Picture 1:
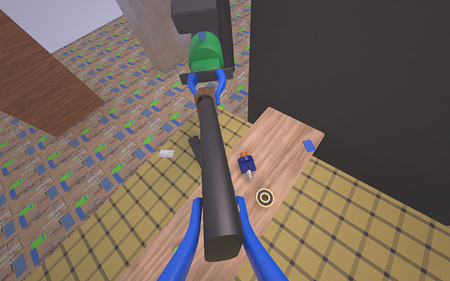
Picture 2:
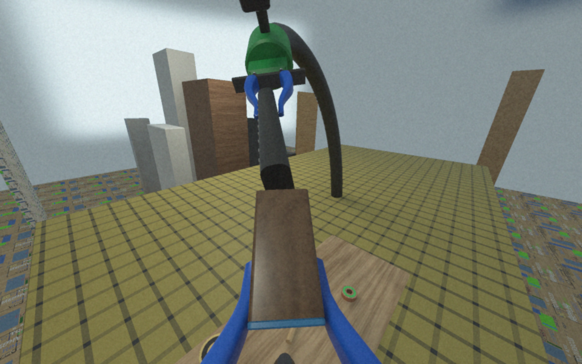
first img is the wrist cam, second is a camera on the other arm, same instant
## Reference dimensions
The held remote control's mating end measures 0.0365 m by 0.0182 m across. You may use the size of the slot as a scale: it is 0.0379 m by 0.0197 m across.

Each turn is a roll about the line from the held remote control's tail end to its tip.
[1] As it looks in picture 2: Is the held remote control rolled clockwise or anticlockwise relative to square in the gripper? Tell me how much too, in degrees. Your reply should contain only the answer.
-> anticlockwise, 3.4 deg

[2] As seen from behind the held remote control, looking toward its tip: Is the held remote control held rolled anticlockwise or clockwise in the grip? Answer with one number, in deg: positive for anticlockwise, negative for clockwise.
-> -3.4

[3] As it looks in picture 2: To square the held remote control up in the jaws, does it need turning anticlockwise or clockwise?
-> clockwise
